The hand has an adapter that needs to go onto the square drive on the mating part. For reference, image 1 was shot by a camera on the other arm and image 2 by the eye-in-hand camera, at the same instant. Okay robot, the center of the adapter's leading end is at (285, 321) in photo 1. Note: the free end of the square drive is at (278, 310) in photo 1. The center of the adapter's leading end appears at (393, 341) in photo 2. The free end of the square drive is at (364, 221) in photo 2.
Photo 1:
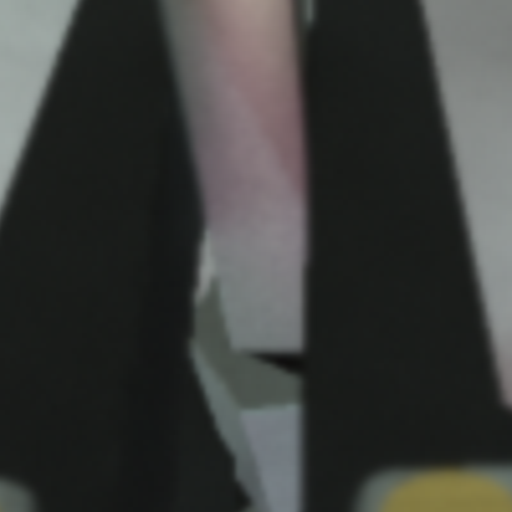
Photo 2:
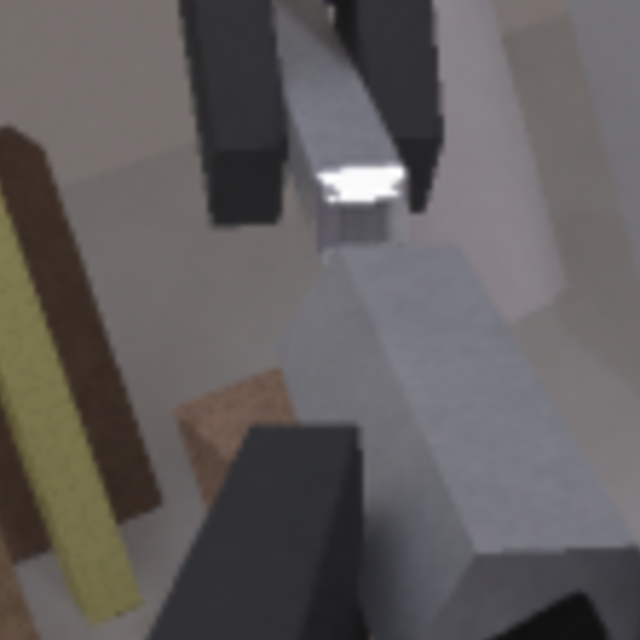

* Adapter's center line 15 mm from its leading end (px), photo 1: (297, 377)
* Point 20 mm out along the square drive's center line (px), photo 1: (289, 390)
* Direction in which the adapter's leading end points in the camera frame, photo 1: [-0.04, -0.50, -0.87]
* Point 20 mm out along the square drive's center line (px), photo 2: (406, 325)
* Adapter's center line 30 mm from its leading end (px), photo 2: (489, 546)
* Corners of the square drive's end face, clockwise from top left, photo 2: (325, 187), (401, 182), (403, 254), (328, 260)
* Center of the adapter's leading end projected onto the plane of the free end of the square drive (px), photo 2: (365, 269)
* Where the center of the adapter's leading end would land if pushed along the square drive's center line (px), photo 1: (277, 260)
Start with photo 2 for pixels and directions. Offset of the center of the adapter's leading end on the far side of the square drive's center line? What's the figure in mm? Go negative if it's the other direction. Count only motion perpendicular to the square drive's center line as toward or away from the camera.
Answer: 3.3
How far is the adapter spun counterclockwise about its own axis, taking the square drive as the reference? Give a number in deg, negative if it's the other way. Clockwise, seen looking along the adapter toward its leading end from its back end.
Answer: 26
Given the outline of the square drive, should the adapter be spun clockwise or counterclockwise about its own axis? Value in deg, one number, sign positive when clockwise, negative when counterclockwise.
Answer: 26
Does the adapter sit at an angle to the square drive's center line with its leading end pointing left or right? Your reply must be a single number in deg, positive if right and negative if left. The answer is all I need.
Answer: -2
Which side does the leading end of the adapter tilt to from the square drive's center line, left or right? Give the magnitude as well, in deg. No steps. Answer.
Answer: Left, 2°
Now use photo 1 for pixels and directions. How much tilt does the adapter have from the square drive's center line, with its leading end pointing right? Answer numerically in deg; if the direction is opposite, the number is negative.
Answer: -2
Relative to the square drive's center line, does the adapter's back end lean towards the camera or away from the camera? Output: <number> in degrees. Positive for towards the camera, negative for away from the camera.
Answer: 0
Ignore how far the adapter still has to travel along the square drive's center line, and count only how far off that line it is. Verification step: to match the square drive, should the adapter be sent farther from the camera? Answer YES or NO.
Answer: NO
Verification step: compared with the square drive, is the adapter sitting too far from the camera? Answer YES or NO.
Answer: YES
